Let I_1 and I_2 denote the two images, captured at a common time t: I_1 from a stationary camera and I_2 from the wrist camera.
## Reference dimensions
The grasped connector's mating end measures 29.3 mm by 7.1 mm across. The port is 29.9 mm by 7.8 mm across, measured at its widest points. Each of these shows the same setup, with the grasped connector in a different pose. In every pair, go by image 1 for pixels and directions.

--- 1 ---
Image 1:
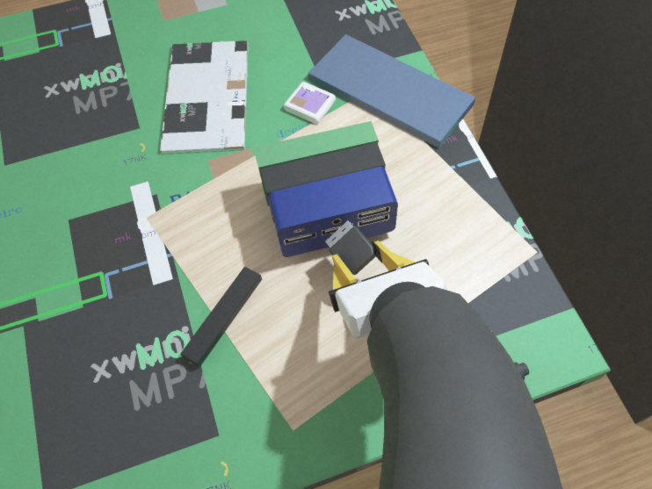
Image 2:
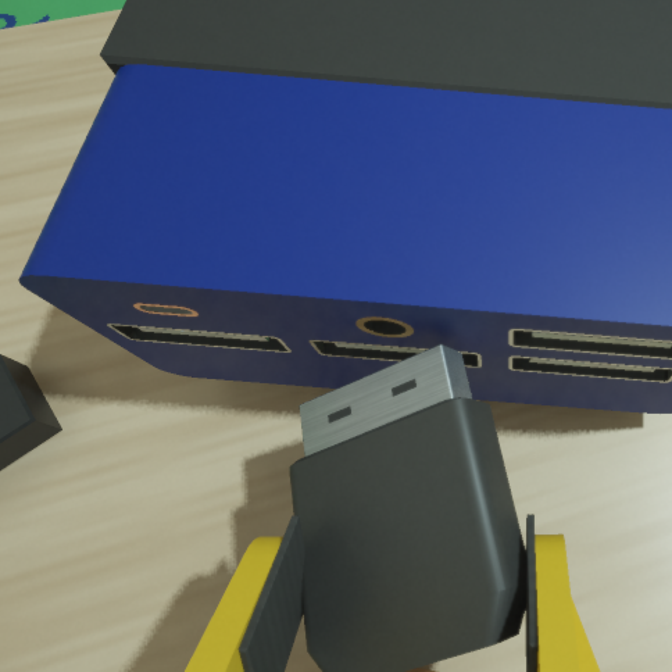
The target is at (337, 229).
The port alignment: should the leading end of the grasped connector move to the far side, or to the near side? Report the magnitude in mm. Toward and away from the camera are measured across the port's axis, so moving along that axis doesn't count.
far side, 6.3 mm

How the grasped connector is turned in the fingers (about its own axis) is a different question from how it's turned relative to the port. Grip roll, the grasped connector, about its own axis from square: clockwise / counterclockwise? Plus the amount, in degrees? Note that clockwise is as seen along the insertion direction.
counterclockwise, 25.8 deg
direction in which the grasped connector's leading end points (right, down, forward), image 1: [-0.57, -0.71, 0.41]

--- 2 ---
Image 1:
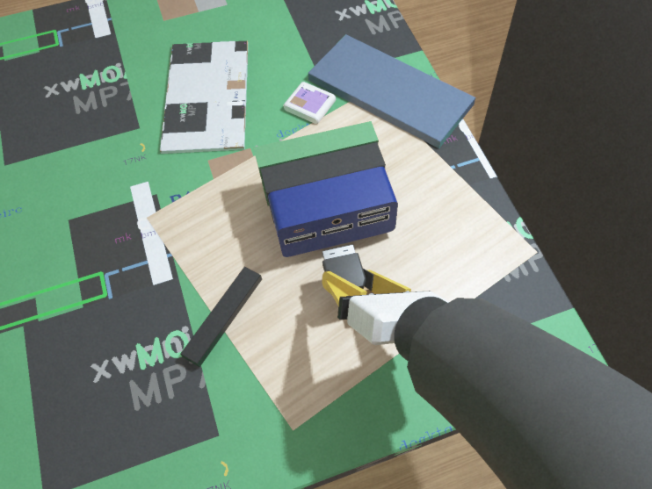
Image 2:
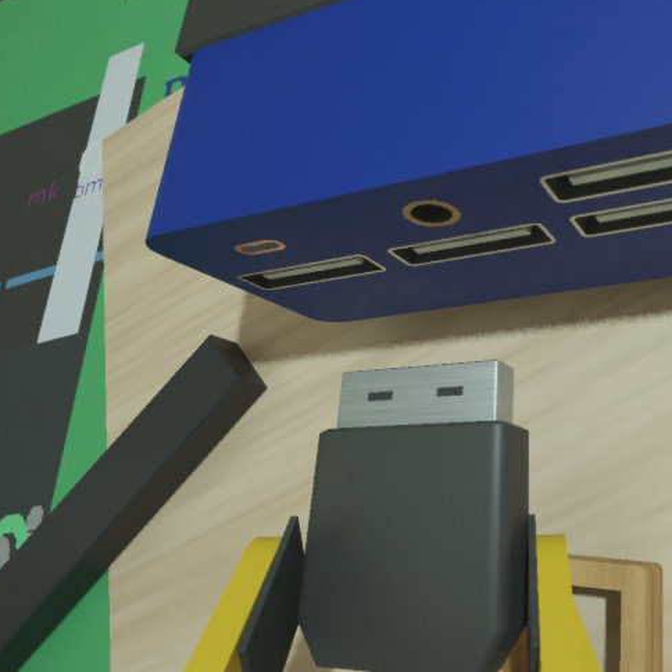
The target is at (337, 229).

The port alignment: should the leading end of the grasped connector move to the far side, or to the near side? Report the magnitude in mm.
far side, 3.7 mm

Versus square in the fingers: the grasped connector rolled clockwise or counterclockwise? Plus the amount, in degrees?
counterclockwise, 22.5 deg

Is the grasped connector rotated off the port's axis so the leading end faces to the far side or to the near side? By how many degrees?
near side, 1.0 deg
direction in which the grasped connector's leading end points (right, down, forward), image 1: [-0.25, -0.86, 0.44]

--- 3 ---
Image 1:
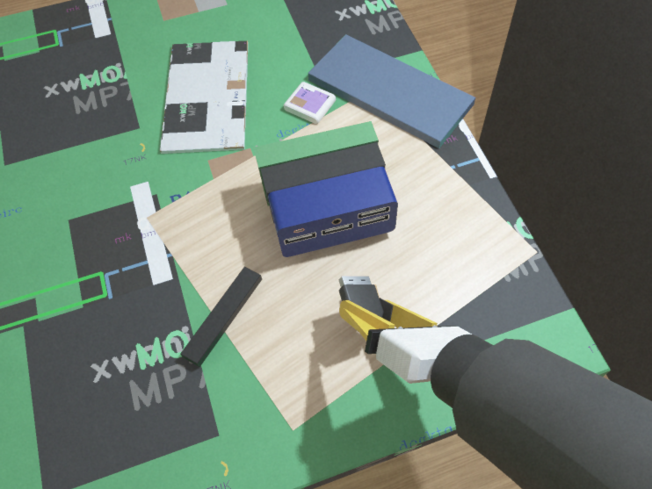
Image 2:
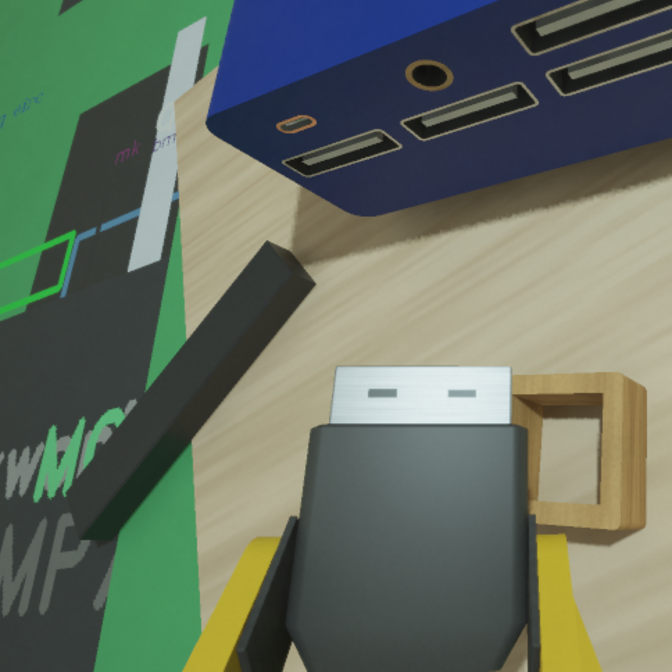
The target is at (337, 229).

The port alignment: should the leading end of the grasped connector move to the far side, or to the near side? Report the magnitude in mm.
far side, 9.1 mm

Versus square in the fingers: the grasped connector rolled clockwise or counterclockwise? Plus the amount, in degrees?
0.0 deg

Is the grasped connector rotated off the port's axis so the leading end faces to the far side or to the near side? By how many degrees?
0.0 deg
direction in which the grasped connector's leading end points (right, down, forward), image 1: [-0.27, -0.85, 0.45]

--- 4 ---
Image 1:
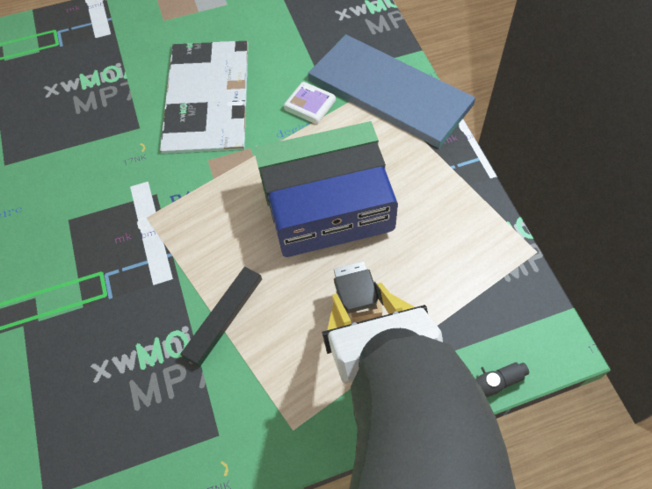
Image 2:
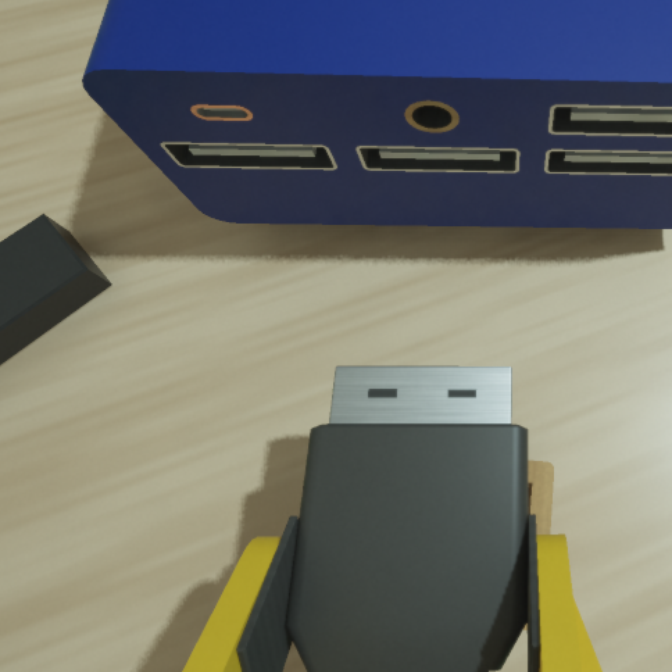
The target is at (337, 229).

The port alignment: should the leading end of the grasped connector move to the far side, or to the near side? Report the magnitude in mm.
0.0 mm

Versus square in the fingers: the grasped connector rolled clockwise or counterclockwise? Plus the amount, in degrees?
0.0 deg

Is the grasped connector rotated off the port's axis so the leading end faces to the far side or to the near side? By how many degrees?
0.0 deg
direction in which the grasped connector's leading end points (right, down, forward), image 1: [-0.27, -0.85, 0.45]
